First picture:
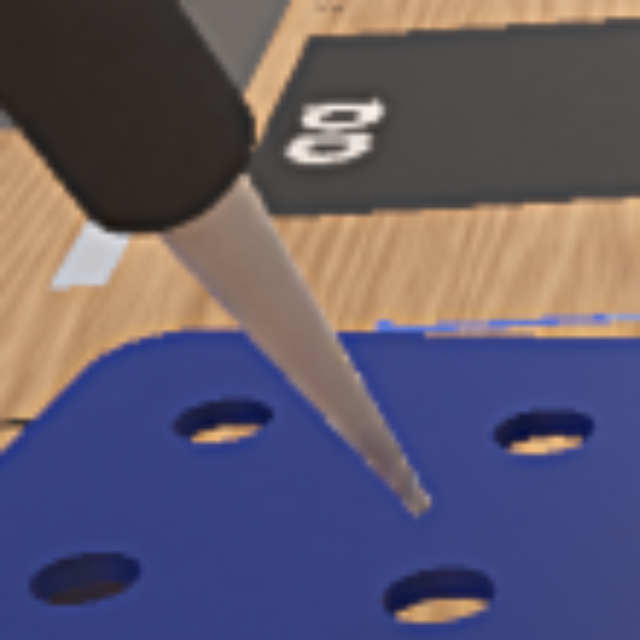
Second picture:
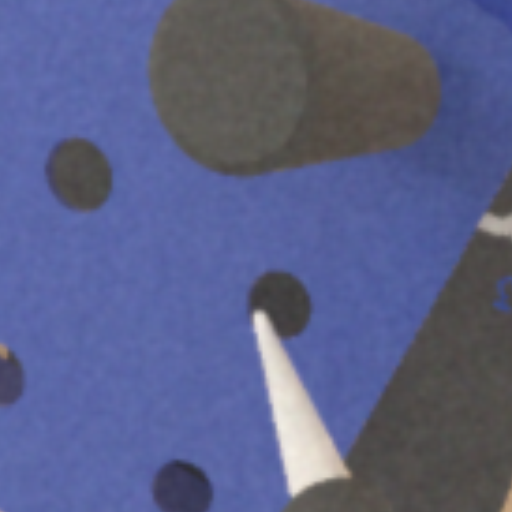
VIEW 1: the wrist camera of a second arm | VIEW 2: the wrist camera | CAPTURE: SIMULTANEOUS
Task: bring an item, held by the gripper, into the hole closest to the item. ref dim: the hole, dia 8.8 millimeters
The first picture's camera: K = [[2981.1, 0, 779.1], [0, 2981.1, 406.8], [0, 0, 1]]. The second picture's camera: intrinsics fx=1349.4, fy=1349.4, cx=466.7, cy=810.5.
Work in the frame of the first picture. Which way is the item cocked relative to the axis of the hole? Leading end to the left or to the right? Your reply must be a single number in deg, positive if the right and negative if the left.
18

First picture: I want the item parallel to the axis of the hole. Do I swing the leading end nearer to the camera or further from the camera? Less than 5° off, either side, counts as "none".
Nearer
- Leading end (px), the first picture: (420, 505)
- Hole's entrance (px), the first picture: (439, 594)
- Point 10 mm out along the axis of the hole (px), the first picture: (424, 478)
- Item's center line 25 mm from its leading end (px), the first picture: (281, 315)
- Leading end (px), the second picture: (259, 316)
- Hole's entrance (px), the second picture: (278, 305)
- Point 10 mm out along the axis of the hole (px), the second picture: (261, 316)
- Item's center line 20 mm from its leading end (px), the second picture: (291, 406)
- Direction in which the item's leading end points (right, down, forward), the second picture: [-0.28, -0.75, 0.60]
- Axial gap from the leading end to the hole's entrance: 7.4 mm
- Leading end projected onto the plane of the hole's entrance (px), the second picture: (272, 309)
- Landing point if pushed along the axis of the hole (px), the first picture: (431, 591)
